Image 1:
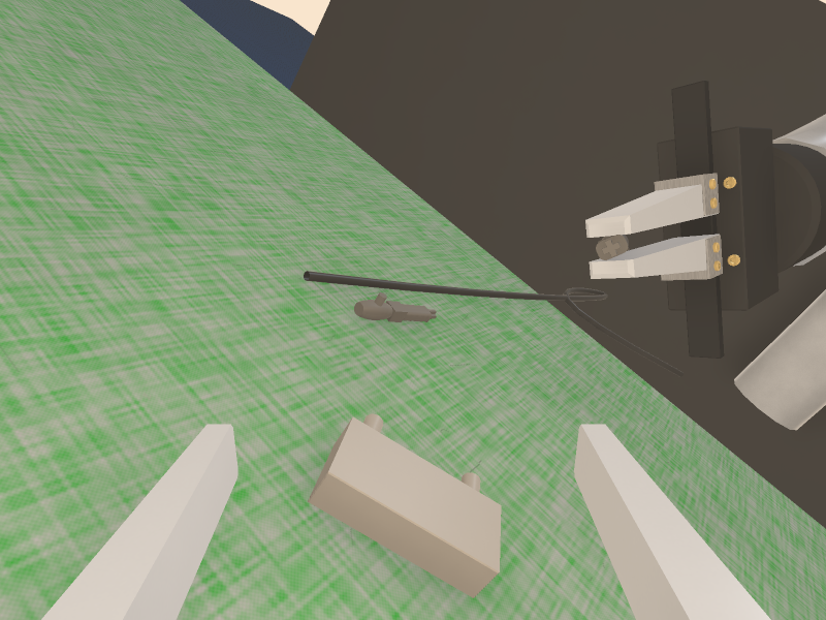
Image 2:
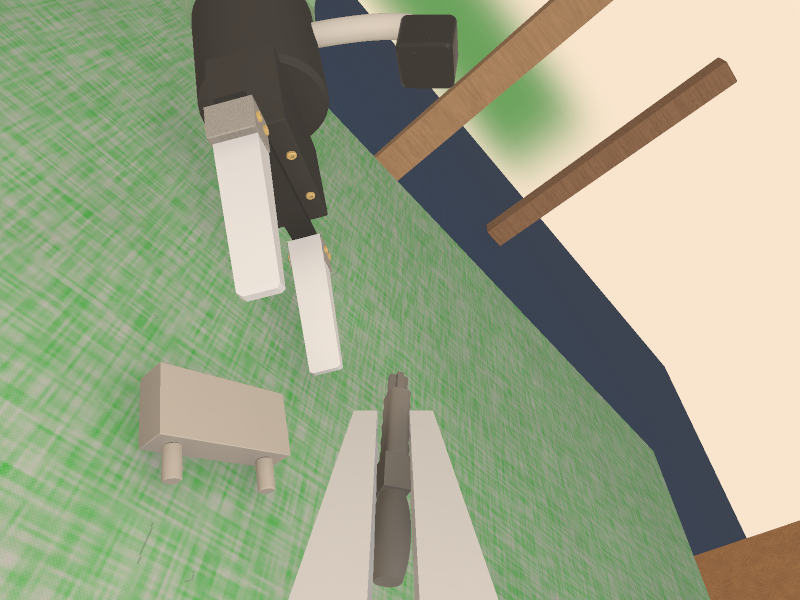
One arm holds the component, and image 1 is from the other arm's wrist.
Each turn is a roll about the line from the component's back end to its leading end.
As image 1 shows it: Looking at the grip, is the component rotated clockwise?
no

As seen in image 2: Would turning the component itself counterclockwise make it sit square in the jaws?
yes
